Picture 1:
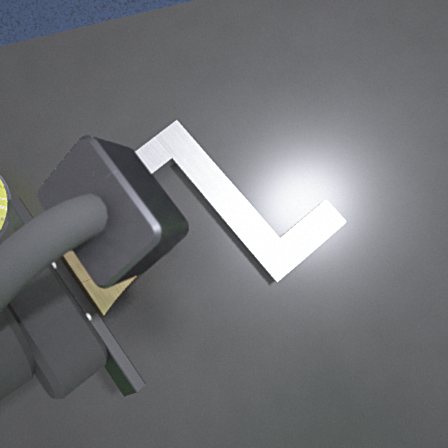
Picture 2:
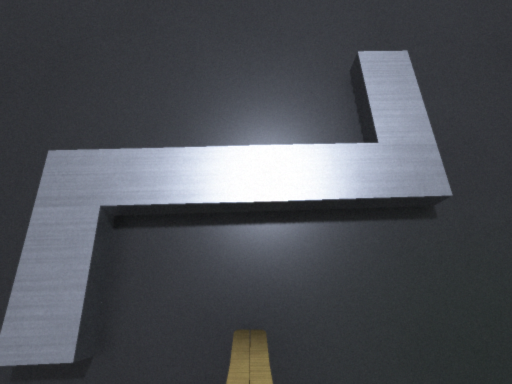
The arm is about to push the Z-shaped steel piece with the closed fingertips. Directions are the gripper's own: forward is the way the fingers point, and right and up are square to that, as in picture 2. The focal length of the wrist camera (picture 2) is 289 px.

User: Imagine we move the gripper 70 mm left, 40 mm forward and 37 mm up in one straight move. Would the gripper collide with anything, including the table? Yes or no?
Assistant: Yes

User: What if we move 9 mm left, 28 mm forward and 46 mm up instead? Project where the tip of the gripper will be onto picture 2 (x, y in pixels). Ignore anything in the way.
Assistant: (225, 164)

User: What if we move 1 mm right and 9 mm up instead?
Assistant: (253, 313)

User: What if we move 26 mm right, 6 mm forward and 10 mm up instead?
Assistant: (331, 293)
